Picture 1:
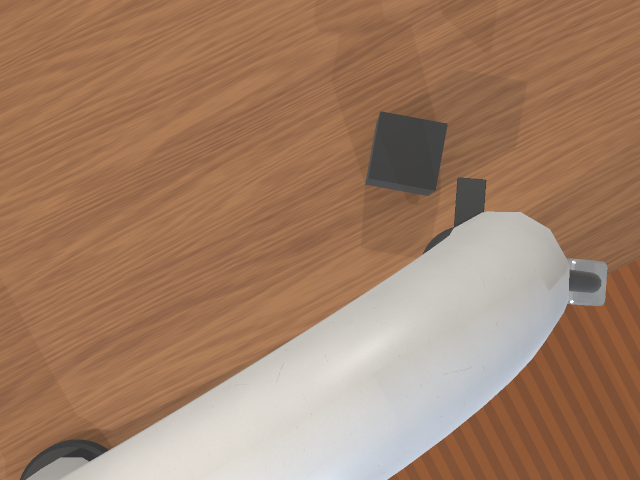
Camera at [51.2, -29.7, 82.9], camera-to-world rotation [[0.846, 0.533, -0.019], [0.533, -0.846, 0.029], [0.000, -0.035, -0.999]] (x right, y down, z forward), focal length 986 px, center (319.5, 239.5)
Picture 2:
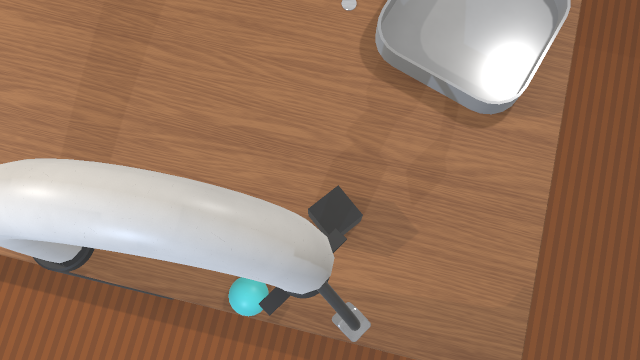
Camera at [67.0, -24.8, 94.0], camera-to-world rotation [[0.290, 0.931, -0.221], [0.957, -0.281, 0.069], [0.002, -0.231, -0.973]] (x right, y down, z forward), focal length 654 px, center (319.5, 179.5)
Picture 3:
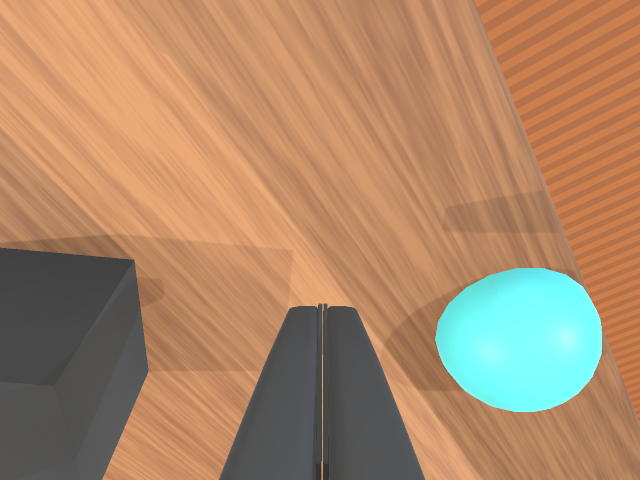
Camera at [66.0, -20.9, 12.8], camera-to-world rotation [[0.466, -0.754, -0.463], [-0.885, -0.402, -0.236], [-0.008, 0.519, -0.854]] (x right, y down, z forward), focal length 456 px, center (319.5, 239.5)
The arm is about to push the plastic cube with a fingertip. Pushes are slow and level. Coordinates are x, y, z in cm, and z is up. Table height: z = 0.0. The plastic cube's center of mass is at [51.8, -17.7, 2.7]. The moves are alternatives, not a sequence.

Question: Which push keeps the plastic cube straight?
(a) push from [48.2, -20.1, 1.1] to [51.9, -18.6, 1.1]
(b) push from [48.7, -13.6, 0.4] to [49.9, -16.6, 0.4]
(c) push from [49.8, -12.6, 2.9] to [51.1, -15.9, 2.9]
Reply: (c)

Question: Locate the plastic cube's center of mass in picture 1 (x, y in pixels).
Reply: [405, 155]
